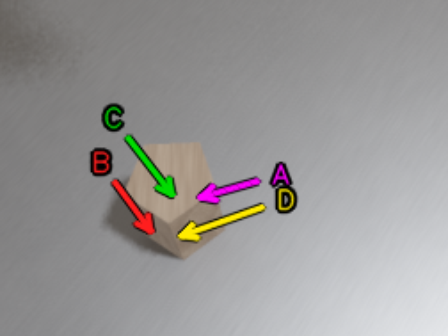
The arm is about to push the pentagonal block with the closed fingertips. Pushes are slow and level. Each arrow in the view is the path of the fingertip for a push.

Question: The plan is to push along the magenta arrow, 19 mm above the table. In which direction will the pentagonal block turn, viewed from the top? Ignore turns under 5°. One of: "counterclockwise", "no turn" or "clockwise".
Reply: no turn
